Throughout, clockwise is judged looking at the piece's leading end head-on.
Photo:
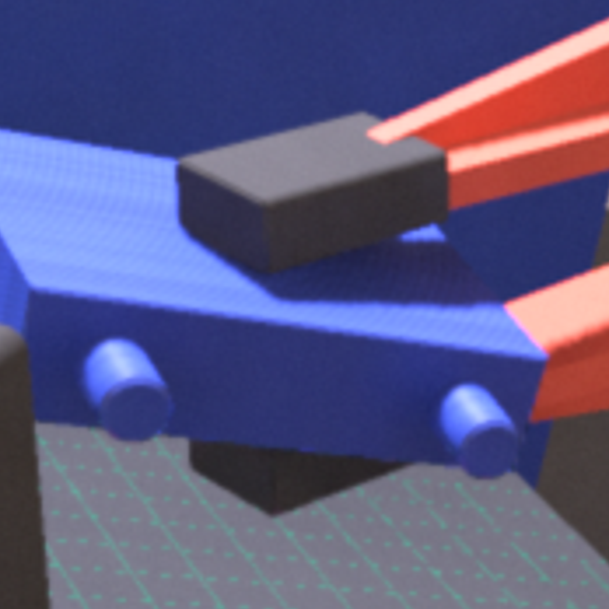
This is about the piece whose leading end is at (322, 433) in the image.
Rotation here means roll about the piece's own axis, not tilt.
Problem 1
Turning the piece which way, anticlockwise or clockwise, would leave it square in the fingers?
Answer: anticlockwise
